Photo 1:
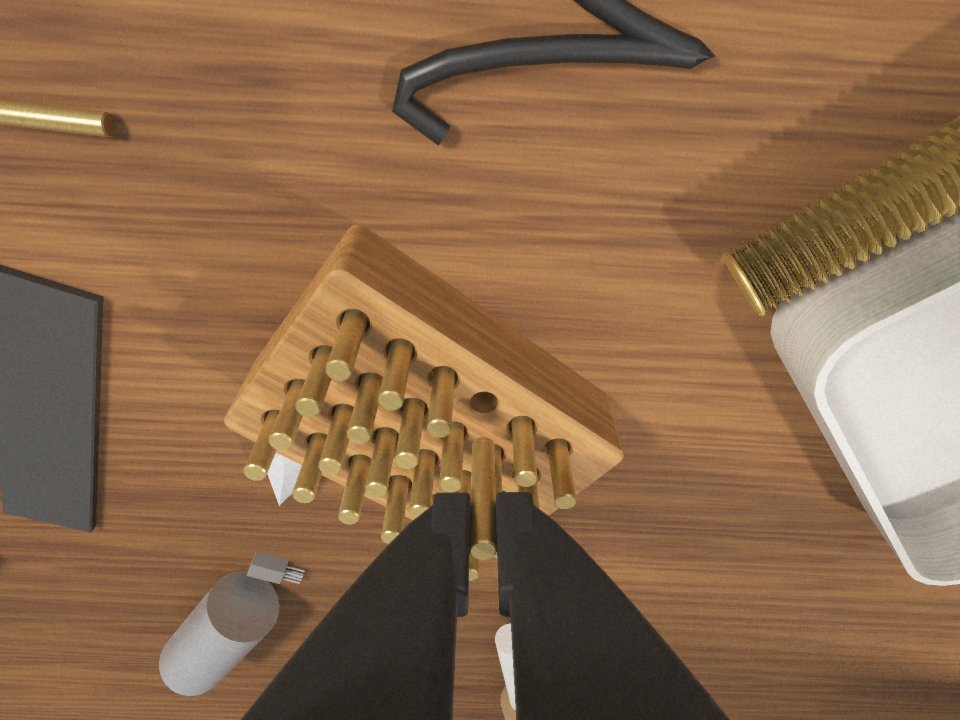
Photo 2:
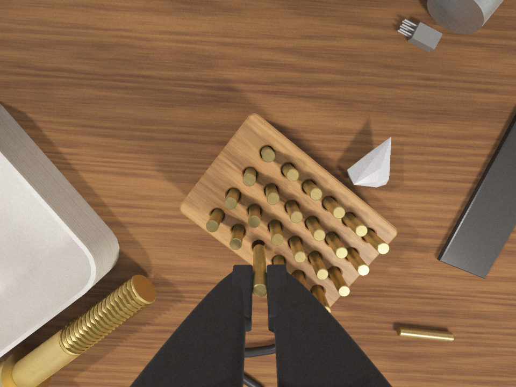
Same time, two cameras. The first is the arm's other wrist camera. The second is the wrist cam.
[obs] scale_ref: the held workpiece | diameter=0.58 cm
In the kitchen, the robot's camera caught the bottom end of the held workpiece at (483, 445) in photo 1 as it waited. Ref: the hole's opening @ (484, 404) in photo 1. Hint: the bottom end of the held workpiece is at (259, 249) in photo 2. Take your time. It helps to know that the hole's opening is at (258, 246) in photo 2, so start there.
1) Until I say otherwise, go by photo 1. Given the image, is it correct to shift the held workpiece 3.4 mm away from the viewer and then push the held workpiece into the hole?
No. That move goes the wrong way. Swing the held workpiece's rear end 6 degrees away from the viewer, pivoting on its tip. Shift the held workpiece 3.4 mm toward the viewer. Then push it straight in.
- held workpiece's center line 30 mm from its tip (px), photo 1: (483, 532)
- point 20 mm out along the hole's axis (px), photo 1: (484, 456)
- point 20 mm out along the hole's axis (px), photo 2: (258, 261)
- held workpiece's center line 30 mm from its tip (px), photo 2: (259, 283)
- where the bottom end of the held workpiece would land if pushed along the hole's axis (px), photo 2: (259, 240)
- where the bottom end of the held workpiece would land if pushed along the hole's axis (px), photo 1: (483, 413)
